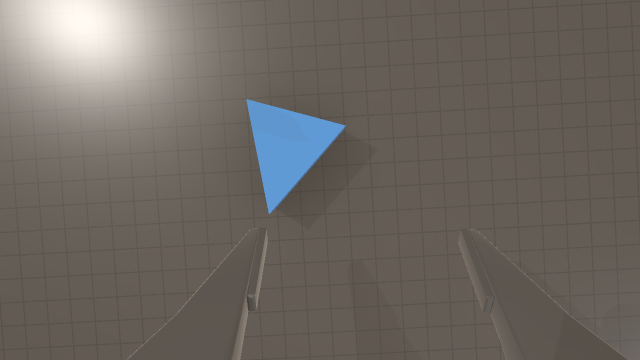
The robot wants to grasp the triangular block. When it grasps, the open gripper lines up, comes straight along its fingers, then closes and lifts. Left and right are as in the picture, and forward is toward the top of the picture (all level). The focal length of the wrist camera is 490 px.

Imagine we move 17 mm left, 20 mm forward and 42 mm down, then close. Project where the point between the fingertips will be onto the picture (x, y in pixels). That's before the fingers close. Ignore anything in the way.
(305, 163)

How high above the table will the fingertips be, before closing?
7 mm

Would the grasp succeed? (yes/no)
yes

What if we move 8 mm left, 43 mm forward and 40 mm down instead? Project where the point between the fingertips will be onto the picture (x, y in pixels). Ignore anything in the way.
(331, 96)

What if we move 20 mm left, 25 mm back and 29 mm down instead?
(295, 296)
